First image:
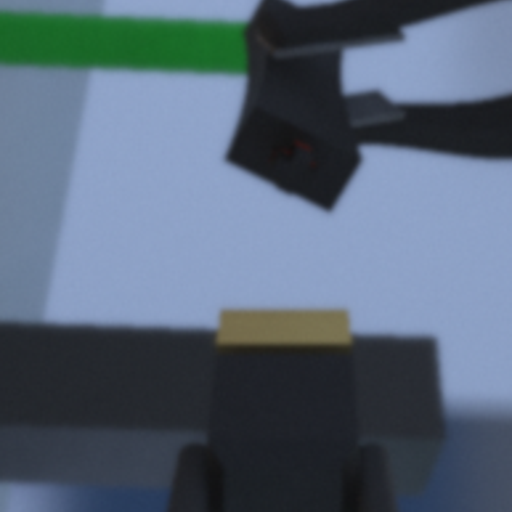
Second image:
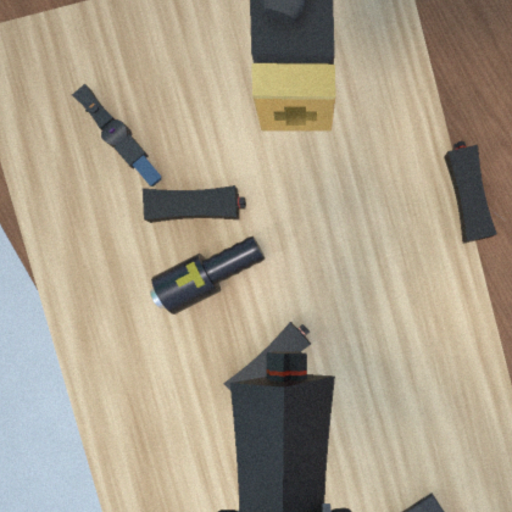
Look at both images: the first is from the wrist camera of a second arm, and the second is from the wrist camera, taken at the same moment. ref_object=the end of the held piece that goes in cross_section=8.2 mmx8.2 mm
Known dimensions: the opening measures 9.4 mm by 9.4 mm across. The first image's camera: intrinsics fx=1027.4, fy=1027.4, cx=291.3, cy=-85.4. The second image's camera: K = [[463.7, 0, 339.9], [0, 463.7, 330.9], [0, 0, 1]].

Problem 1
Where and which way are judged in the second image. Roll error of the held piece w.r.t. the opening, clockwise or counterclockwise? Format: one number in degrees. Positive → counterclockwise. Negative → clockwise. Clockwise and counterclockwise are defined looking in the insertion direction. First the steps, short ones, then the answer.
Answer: Across its tip, its midline runs from (271,351) to (302,353)
Matched to the opening, that would run from (268,352) to (304,352)
So it's rolled about 28° counterclockwise
Answer: 28

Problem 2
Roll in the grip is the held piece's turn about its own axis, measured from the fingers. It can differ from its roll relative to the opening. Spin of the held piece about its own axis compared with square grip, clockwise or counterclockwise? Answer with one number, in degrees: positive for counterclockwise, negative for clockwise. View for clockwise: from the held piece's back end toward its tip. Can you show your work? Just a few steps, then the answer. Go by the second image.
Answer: Across its tip, its midline runs from (271,351) to (302,353)
Square in the fingers, that would run from (268,352) to (304,352)
So it's rolled about 28° counterclockwise
Answer: 28

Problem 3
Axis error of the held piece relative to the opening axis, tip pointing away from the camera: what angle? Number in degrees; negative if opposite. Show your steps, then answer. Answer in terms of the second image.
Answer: If it were straight, the held piece would be seen about 94° from end-on
It's seen about 93° from end-on
Its back end leans 94 - 93 = 1° toward the camera, so its tip points away from the camera
Answer: 1

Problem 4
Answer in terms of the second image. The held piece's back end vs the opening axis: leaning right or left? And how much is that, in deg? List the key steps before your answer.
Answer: Tip at (286,352)
30 mm back along its center line: (285,489)
If it were straight, that would be at (290,488)
The difference has a component of 5.8 px left
At about 4.58 px/mm, that's 5.8 / 4.58 = 1.3 mm
Its back end leans asin(1.3 / 30) = 2° that way, so its tip points right
Answer: Left, 2 degrees

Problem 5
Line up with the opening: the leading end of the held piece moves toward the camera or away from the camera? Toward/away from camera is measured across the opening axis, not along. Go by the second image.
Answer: Away

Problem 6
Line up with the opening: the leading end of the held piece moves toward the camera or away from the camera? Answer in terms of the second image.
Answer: Away
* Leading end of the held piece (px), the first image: (293,175)
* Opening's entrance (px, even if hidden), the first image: (284,360)
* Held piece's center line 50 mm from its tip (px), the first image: (294,67)
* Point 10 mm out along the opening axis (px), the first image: (285,311)
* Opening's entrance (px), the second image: (295,116)
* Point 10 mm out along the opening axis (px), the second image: (296,162)
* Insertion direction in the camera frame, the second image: [-0.03, -1.00, -0.02]
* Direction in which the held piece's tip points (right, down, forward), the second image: [0.02, -1.00, -0.01]
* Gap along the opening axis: 51.7 mm
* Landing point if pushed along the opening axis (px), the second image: (280,113)
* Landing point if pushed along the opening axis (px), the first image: (293,381)

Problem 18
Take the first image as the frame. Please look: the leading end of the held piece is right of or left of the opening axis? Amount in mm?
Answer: Right, 1.2 mm
